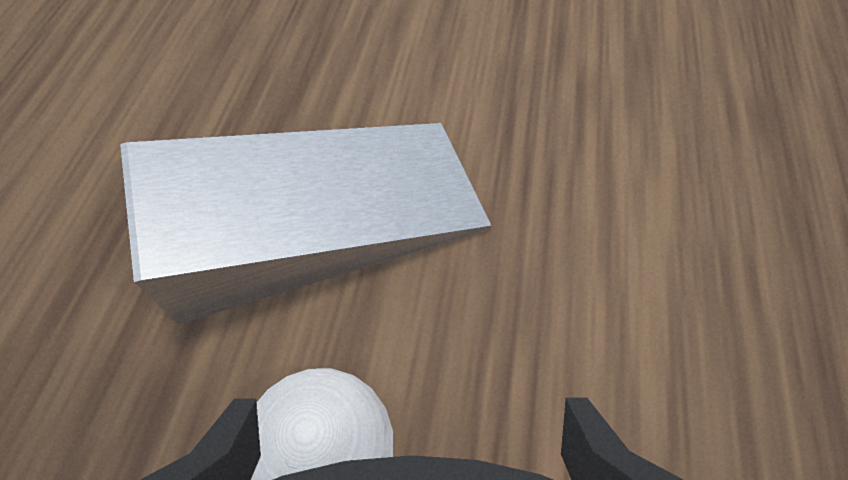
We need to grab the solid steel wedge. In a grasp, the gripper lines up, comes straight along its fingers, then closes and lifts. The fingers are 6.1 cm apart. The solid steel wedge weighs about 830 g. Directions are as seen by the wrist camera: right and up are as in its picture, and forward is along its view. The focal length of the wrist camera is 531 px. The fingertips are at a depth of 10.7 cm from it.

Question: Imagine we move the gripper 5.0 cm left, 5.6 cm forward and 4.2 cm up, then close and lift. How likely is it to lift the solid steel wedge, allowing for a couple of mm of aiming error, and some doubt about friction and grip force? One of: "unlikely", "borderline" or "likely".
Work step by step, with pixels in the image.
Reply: Open fingertips: (152, 225) and (352, 226)
Their height above the table: 2.8 cm
Way in: a finger hits the solid steel wedge at (132, 257).
Answer: unlikely
